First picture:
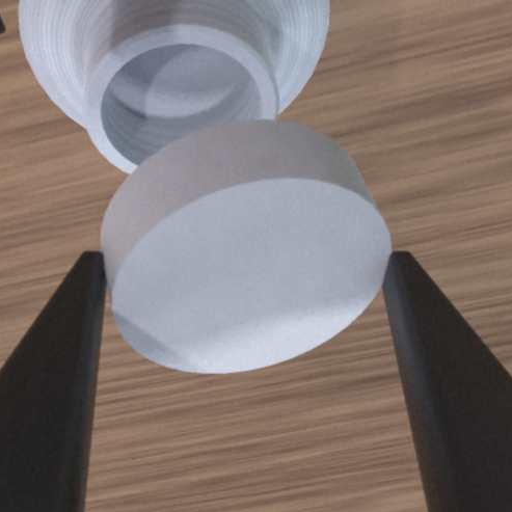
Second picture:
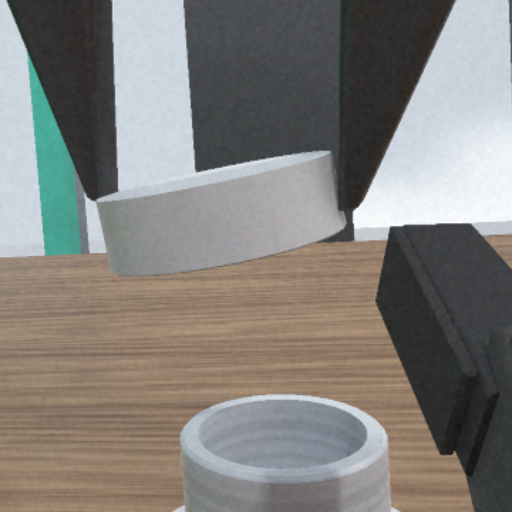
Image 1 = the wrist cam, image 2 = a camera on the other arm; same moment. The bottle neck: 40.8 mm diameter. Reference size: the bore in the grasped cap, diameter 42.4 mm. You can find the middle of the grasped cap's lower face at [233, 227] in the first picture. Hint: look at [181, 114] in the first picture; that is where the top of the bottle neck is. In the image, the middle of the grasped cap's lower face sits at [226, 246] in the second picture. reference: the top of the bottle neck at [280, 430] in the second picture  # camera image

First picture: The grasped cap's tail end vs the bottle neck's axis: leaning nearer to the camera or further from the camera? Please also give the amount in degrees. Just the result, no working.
1 degree further
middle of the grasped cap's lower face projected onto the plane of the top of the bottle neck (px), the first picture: [216, 92]
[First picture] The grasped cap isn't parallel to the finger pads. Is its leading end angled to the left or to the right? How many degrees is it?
12 degrees left
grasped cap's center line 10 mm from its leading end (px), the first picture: [247, 269]
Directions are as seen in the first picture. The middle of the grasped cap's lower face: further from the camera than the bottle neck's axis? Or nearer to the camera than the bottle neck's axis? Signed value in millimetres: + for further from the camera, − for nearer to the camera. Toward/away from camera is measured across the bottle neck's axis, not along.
-4.5
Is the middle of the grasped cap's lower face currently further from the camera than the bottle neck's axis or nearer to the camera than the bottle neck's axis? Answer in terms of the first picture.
nearer
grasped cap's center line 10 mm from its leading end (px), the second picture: [215, 195]
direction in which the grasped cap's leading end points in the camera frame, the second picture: [0.21, 0.98, 0.03]
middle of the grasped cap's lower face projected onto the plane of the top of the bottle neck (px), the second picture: [239, 437]
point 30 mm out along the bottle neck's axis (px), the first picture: [189, 215]
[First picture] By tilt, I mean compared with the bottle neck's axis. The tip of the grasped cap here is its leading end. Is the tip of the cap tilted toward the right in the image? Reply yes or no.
no
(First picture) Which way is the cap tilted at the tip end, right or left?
Left
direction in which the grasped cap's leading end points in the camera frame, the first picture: [-0.20, -0.73, 0.66]
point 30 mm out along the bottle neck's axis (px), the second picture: [271, 284]
